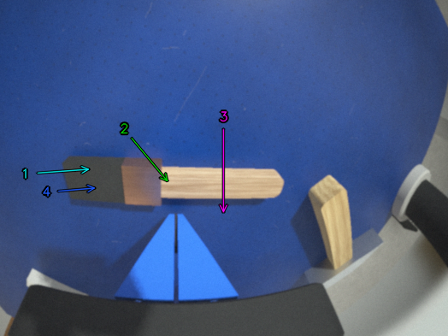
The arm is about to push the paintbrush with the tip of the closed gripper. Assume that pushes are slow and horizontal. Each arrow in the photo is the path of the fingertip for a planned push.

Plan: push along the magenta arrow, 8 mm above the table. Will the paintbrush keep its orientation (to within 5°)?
No.
